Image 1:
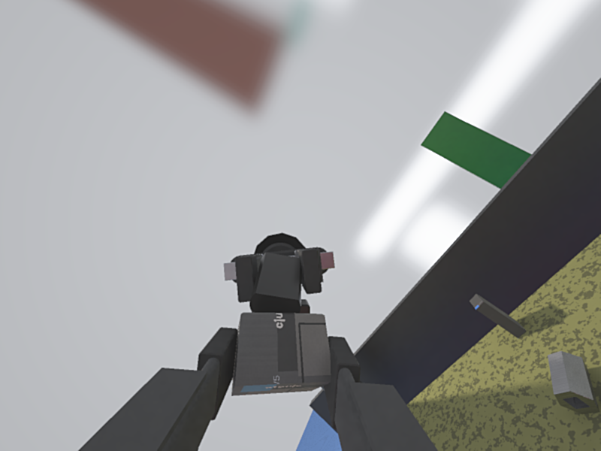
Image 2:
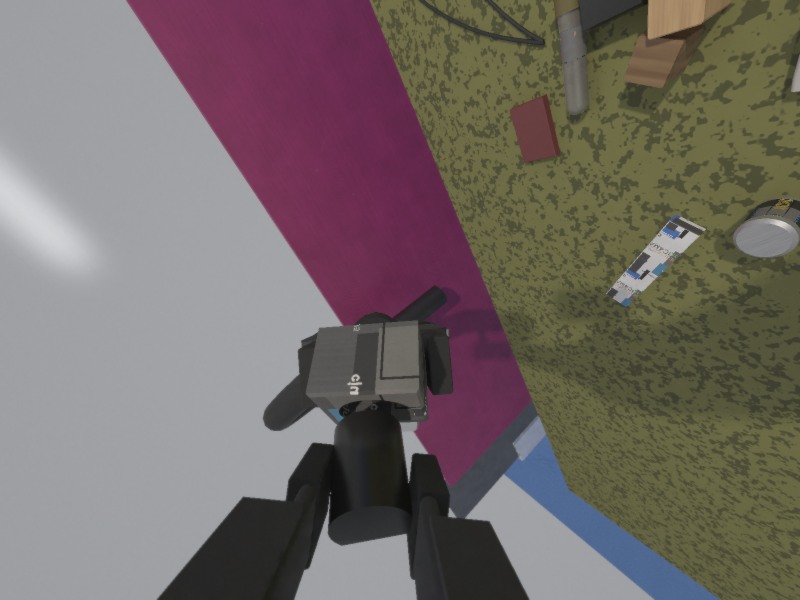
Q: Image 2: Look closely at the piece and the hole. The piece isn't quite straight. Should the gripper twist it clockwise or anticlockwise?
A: anticlockwise
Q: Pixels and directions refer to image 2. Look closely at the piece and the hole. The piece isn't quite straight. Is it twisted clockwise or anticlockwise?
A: clockwise
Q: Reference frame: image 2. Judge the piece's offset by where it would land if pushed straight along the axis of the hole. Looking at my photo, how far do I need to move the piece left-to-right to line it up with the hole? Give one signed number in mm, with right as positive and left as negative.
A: +3.0 mm
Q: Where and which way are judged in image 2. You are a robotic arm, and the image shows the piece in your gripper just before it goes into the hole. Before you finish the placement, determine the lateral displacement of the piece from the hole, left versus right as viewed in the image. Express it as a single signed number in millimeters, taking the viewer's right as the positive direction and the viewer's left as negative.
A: -3.0 mm
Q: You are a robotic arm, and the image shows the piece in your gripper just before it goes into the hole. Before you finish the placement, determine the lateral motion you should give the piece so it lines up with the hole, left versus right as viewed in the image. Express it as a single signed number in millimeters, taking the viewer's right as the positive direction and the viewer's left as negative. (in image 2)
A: +3.0 mm
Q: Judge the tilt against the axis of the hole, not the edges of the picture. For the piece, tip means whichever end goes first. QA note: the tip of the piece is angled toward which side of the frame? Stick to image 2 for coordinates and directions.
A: Left
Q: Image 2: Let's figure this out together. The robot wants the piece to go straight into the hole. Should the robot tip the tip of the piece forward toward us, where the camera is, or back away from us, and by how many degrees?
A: Forward toward us, 21 degrees.
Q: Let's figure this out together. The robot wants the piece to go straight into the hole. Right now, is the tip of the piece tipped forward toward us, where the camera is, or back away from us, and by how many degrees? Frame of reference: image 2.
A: Back away from us, 21 degrees.
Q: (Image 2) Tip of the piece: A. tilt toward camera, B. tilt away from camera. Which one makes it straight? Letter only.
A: A
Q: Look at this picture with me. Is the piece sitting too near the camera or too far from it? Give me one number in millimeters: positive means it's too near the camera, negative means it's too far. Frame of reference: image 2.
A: -5.7 mm
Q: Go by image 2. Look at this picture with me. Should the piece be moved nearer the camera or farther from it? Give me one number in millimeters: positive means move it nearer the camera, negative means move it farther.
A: +5.7 mm
